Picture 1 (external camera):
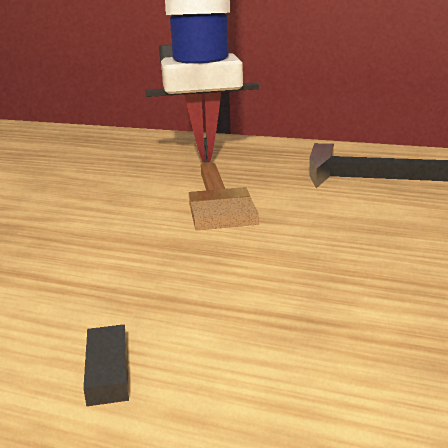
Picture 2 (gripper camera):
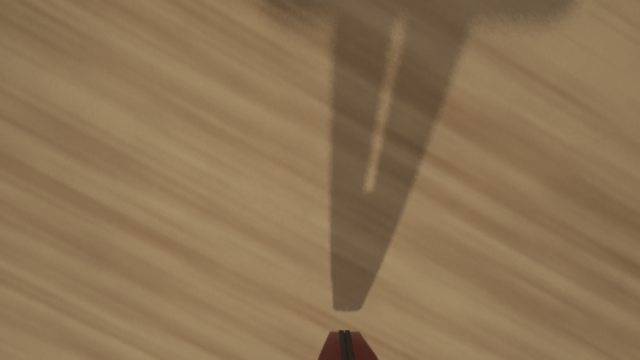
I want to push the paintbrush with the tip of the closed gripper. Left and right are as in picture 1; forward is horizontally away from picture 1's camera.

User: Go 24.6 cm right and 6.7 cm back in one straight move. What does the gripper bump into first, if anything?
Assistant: The hammer
